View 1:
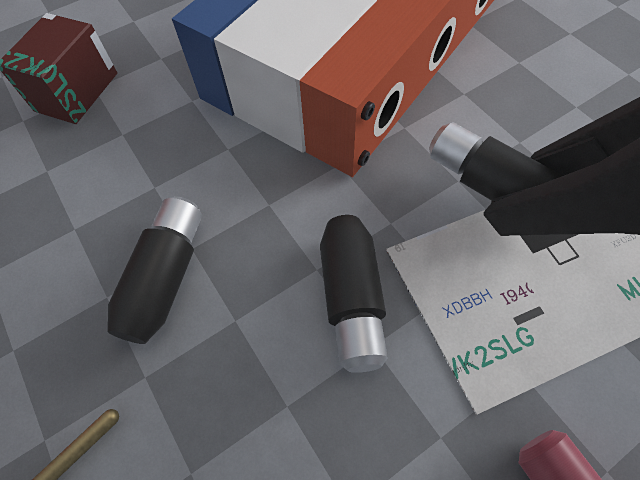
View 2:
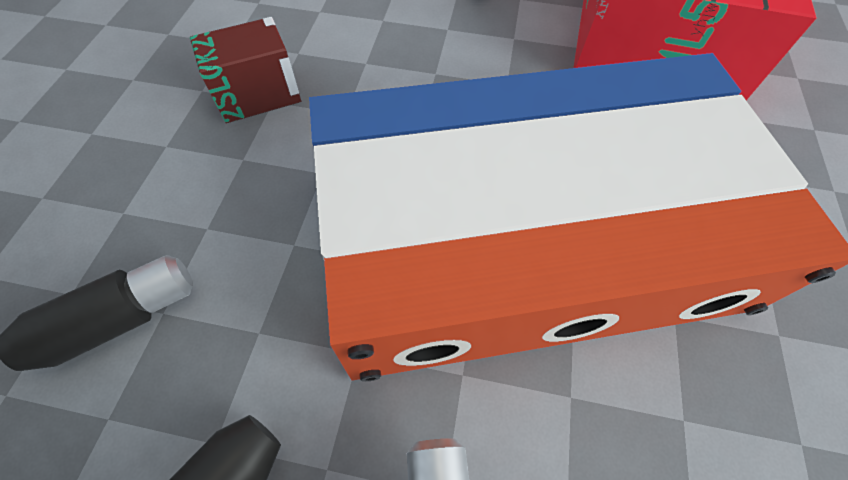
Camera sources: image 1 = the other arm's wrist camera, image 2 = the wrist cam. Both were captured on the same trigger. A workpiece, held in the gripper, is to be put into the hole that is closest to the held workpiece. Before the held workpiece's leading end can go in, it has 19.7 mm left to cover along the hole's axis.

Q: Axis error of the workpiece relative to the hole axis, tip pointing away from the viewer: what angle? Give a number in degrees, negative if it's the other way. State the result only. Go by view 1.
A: 3
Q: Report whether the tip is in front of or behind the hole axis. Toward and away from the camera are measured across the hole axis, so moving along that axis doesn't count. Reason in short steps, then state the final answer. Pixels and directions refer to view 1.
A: View 1: tip at (437, 137), hole at (388, 109)
View 2: tip at (435, 441), hole at (432, 353)
Let g be the gap along the axis, d the offset away from view 1's camera, and s the offset downward in view 1
s ≈ 1.3 mm
In view 1 it looks 17.9 mm out along the axis: 0.96 g + 0.29 d = 17.9
In view 2 it looks -2.9 mm across the axis (right is positive): 0.59 d - 0.81 s = -2.9
Solving: g = 19.6 mm, d = -3.1 mm
Answer: in front
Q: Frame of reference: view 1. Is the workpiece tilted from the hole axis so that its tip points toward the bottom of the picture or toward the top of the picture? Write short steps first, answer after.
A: Tip at (437, 137)
20 mm back along its center line: (492, 169)
If it were straight, that would be at (495, 165)
The difference has a component of 4.6 px toward the bottom of the picture
At about 3.41 px/mm, that's 4.6 / 3.41 = 1.3 mm
Its back end leans asin(1.3 / 20) = 4° that way, so its tip points toward the top of the picture
Answer: up
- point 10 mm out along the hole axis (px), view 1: (414, 122)
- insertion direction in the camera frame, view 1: [-0.82, -0.49, 0.29]
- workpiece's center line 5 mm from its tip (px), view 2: (437, 466)
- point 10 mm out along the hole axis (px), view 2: (440, 395)
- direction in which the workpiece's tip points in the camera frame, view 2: [-0.08, -0.87, 0.48]
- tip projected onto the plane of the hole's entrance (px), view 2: (420, 353)
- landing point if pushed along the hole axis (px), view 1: (384, 112)
